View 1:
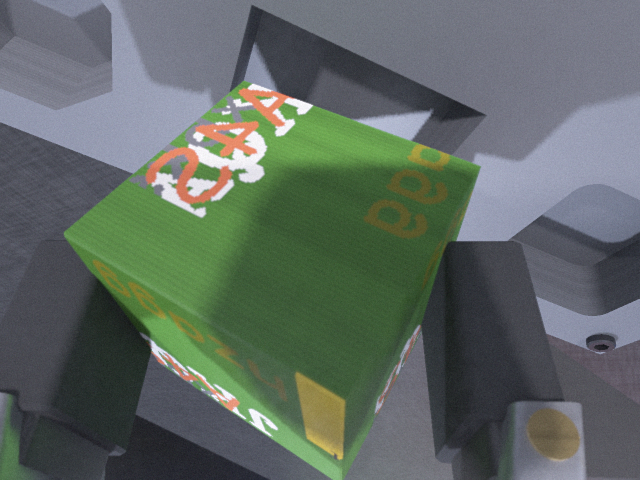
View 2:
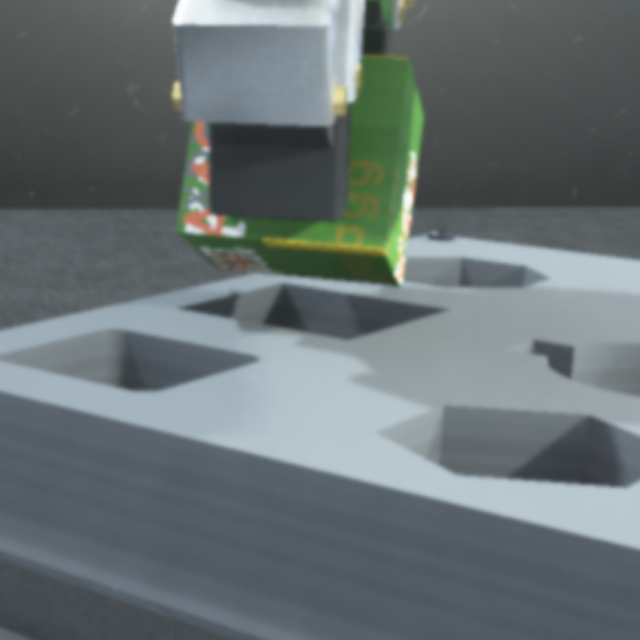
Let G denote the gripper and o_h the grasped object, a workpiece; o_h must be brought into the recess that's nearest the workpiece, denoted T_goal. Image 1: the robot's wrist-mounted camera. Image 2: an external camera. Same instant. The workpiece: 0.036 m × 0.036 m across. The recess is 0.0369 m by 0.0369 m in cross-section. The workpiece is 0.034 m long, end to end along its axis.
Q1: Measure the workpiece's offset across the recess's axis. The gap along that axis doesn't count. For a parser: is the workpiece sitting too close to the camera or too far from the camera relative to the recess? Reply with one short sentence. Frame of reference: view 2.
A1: It is too close to the camera.

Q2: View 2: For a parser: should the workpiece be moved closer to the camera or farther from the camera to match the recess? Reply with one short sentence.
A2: It should be moved farther from the camera.

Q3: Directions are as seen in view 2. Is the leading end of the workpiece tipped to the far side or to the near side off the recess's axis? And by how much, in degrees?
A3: Near side, 20 degrees

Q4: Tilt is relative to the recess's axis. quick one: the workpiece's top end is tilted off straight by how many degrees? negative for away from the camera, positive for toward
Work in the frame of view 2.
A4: -20°

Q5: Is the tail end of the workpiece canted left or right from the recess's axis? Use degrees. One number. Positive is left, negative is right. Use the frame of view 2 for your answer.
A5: -4

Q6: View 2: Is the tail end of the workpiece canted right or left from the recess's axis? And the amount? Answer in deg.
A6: Right, 4 degrees

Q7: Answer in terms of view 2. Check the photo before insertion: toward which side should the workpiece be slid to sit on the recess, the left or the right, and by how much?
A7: The right, 4.2 mm

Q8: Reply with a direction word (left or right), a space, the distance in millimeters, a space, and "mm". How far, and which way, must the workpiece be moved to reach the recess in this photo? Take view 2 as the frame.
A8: right 4.2 mm

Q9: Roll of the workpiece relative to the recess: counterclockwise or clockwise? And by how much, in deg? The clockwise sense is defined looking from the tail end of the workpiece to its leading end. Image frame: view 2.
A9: Counterclockwise, 23 degrees

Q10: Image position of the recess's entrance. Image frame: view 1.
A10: (328, 148)

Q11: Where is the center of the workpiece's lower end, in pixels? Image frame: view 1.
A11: (349, 207)

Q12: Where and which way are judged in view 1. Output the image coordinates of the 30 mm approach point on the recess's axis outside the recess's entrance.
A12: (286, 298)

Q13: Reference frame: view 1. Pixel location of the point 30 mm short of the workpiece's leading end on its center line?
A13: (237, 354)

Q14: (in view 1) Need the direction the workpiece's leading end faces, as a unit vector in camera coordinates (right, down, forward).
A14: [0.53, -0.68, 0.51]

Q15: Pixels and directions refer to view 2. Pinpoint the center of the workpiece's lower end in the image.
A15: (293, 260)

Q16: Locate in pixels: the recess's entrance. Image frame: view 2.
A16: (313, 309)

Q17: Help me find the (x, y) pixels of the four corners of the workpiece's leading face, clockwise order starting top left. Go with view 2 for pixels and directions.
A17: (176, 232), (384, 250), (401, 287), (214, 270)

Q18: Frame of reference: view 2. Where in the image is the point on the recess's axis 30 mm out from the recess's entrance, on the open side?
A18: (323, 147)

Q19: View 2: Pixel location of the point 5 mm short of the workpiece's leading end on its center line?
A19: (296, 234)

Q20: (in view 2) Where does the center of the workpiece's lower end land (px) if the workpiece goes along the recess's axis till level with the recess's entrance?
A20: (289, 313)

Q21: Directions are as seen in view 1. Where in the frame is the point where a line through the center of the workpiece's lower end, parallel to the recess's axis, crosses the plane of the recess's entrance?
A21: (358, 165)

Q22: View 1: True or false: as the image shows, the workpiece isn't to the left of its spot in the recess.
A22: True
